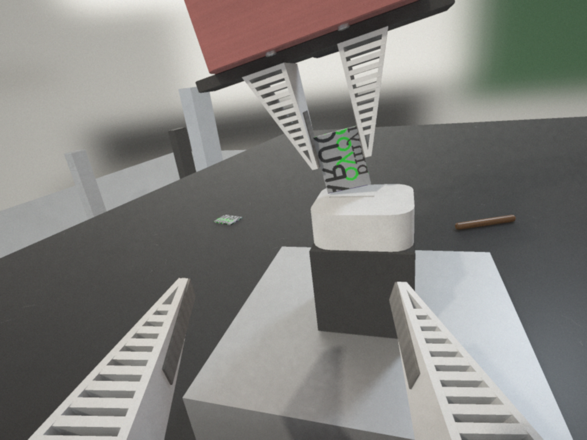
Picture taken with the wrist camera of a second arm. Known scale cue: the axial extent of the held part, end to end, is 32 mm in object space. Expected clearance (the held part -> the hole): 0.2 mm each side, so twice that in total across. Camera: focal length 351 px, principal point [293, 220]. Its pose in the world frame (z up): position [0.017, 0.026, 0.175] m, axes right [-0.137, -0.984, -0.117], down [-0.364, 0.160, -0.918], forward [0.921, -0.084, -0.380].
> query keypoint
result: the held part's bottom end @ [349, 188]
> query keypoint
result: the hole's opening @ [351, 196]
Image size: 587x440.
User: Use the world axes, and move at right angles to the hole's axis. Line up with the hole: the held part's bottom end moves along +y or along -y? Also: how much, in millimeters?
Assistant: +y, 0.1 mm
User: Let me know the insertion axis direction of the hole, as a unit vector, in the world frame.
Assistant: [0.00, 0.00, -1.00]
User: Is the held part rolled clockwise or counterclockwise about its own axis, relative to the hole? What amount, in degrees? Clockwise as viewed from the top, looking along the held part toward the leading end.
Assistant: counterclockwise, 3°
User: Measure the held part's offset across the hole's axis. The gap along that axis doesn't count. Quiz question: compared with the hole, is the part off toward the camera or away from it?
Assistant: Away from it
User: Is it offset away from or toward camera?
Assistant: Away
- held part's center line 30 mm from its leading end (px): [335, 135]
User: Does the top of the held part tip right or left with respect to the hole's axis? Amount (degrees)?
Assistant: left, 10°
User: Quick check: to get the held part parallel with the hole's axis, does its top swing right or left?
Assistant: right
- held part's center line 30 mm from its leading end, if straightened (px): [345, 133]
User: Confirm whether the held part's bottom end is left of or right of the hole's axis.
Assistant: left
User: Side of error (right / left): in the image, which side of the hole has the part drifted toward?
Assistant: Left
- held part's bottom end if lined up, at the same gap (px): [351, 190]
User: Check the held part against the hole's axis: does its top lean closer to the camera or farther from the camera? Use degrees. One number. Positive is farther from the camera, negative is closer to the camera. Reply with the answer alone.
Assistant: 2
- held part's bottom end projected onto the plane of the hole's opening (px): [349, 194]
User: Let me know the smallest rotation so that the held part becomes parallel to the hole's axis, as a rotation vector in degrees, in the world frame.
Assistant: [9, -5, 0]
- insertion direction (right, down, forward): [0.12, 0.92, 0.38]
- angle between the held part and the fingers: 0°
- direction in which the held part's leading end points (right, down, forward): [0.28, 0.91, 0.31]
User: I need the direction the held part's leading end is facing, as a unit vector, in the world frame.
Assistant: [-0.08, -0.16, -0.98]
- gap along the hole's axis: 3.3 mm
